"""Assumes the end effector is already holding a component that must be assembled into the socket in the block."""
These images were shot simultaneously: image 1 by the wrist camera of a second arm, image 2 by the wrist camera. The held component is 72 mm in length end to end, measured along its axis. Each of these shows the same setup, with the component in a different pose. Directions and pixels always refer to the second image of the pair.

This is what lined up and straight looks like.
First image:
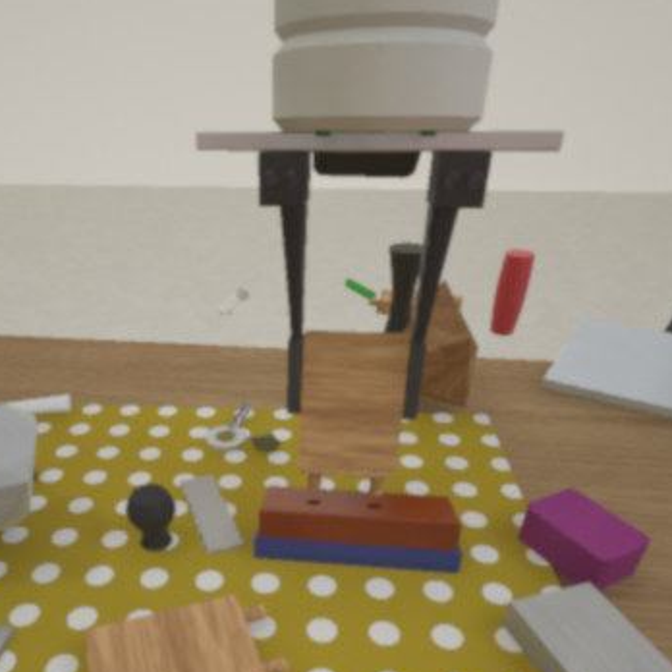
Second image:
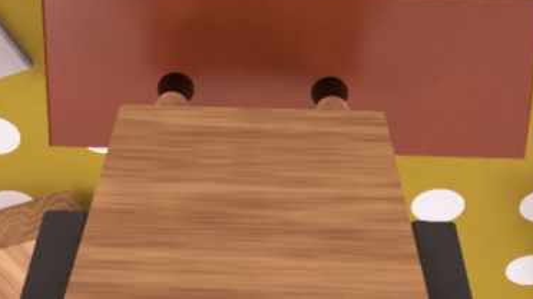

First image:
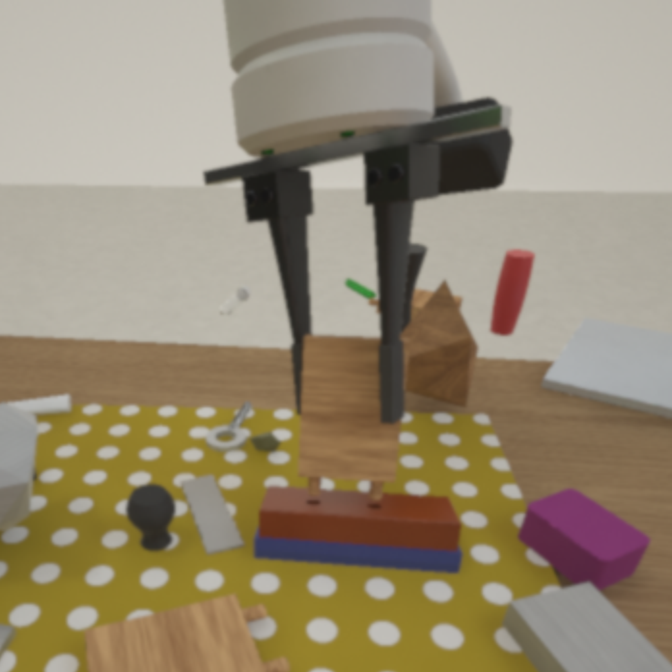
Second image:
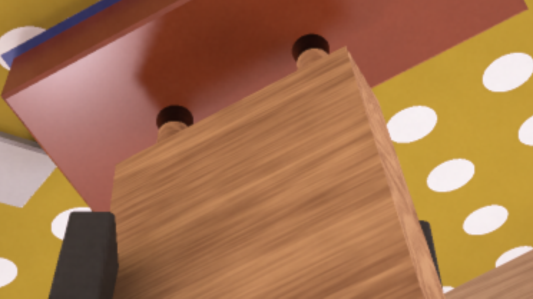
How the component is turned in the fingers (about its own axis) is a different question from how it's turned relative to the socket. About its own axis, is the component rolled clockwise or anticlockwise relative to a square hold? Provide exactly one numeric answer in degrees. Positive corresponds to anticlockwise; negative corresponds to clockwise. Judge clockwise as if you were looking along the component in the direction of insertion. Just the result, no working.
31
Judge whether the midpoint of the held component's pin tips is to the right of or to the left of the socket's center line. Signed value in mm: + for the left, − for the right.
0
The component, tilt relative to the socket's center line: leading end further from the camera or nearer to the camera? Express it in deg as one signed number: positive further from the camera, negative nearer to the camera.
0
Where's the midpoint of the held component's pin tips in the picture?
[243, 98]
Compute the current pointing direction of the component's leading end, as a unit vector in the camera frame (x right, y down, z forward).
[-0.06, -0.36, 0.93]

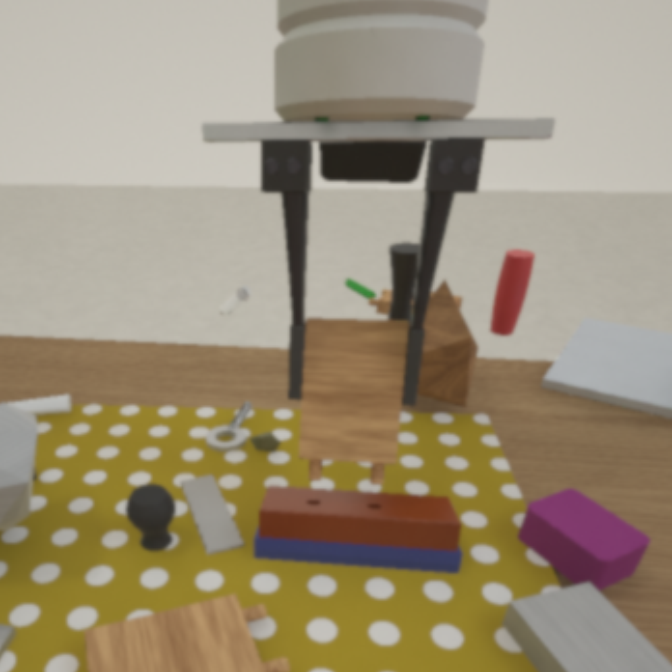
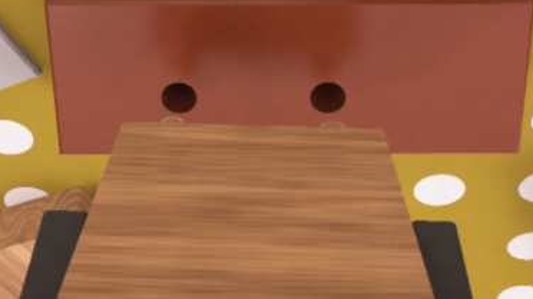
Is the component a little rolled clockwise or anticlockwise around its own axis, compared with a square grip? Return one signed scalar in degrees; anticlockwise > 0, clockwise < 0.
0
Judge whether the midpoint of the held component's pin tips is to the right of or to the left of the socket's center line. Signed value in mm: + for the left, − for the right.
0
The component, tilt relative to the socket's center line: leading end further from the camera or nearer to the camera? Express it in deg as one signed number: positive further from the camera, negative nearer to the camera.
10
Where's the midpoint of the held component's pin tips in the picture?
[252, 132]
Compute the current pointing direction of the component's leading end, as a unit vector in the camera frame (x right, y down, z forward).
[0.02, -0.19, 0.98]

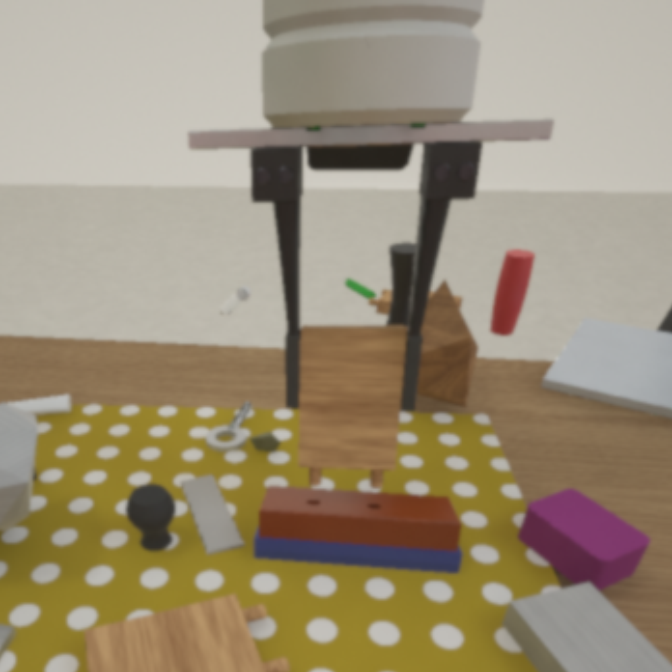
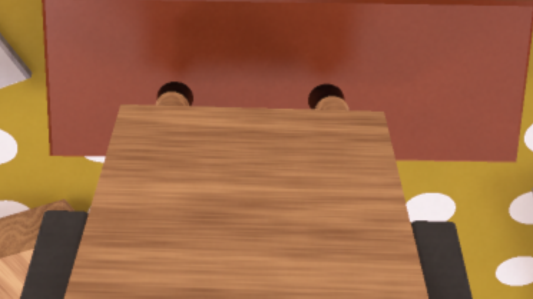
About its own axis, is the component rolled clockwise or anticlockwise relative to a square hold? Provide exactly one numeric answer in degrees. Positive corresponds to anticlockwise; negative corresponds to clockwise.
0
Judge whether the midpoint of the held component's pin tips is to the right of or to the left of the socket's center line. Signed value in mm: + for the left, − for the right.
0
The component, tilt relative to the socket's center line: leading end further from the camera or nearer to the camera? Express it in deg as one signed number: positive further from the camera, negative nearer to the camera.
0
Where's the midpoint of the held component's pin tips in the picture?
[252, 107]
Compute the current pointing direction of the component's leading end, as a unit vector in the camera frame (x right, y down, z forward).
[0.02, -0.31, 0.95]

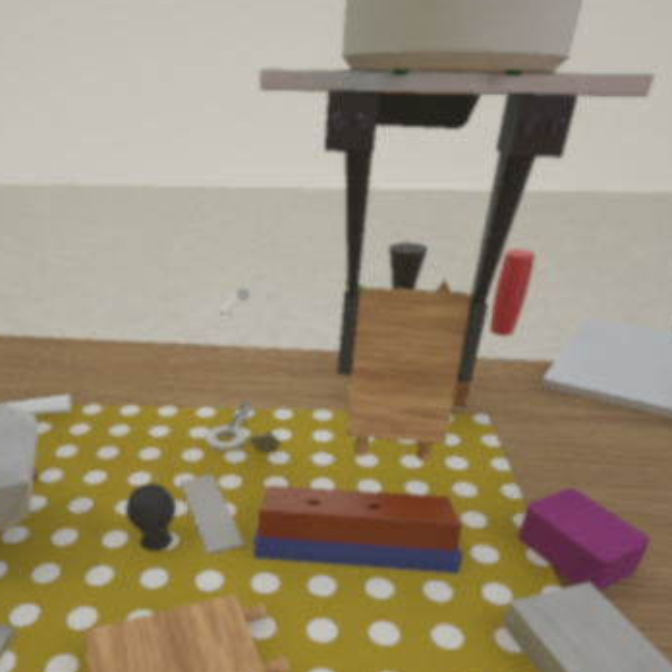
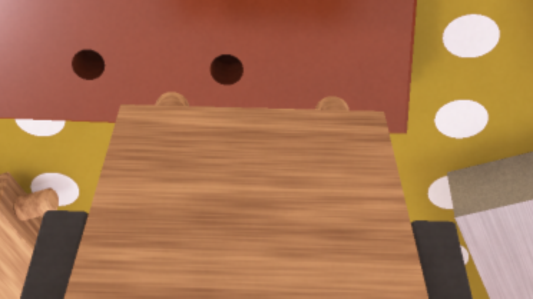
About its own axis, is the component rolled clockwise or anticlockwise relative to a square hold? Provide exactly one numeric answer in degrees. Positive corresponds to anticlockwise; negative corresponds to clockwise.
0
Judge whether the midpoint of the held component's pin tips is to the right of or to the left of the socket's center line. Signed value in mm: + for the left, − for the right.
-19
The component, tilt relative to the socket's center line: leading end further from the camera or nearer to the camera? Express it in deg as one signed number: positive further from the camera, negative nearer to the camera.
-3
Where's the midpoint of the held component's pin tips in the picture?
[252, 107]
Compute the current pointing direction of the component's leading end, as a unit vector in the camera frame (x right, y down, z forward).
[0.02, -0.31, 0.95]
